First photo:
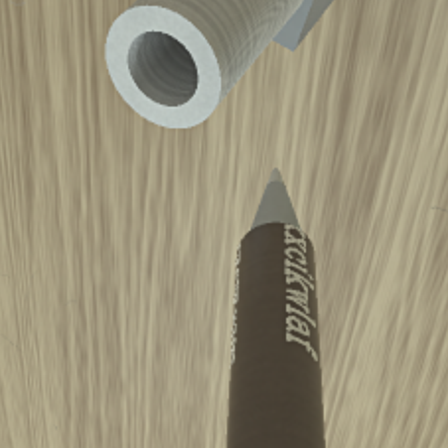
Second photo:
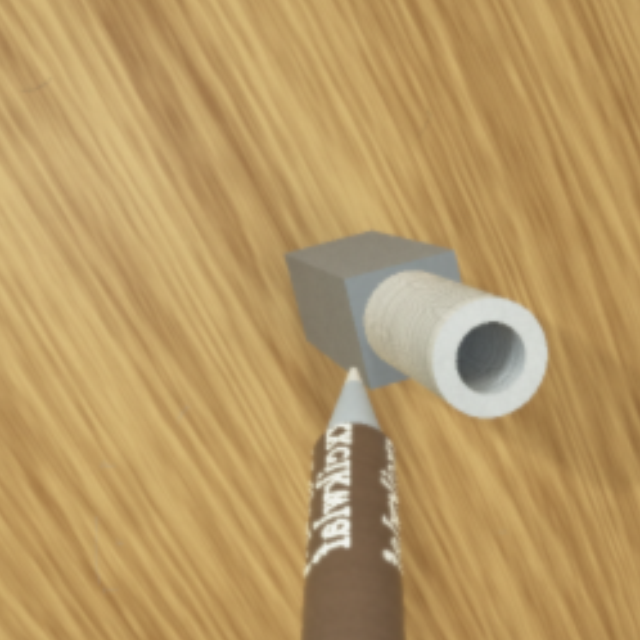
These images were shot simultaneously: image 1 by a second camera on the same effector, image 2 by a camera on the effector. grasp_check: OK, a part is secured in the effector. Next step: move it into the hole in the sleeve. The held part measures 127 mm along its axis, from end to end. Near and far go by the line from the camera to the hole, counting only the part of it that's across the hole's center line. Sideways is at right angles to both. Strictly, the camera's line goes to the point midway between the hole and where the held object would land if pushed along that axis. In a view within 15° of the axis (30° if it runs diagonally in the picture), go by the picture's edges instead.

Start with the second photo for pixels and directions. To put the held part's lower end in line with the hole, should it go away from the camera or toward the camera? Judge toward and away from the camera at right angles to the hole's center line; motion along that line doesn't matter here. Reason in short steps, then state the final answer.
The second photo: leading end at (353, 370), hole at (491, 358)
The first photo: leading end at (275, 171), hole at (162, 69)
Let g be the gap along the axis, d the offset away from the second photo's camera, and s the offset downward in the second photo
s ≈ 14.4 mm
In the second photo it looks -20.2 mm out along the axis: 0.41 g + 0.91 d - 0.08 s = -20.2
In the first photo it looks -2.4 mm out along the axis: 0.61 g - 0.3 d - 0.74 s = -2.4
Solving: g = 2.7 mm, d = -22.1 mm
Answer: Away
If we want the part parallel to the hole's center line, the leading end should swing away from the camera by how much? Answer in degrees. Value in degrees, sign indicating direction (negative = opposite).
-4
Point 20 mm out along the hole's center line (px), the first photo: (110, 124)
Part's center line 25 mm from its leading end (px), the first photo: (275, 243)
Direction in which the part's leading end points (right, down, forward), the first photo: [0.00, -0.68, 0.74]
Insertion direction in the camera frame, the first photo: [0.35, -0.69, 0.63]
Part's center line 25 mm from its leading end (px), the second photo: (353, 444)
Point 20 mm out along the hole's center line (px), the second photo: (535, 381)
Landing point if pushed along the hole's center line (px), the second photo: (350, 367)
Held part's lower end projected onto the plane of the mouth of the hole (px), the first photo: (280, 163)
